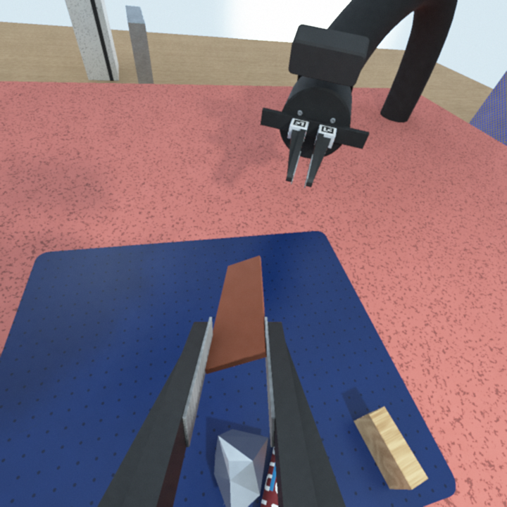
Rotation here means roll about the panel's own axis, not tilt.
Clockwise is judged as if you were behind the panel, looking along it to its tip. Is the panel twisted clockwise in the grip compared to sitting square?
no
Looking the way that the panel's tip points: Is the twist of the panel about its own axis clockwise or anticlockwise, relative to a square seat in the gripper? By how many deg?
anticlockwise, 20°
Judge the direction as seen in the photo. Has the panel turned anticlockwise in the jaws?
yes
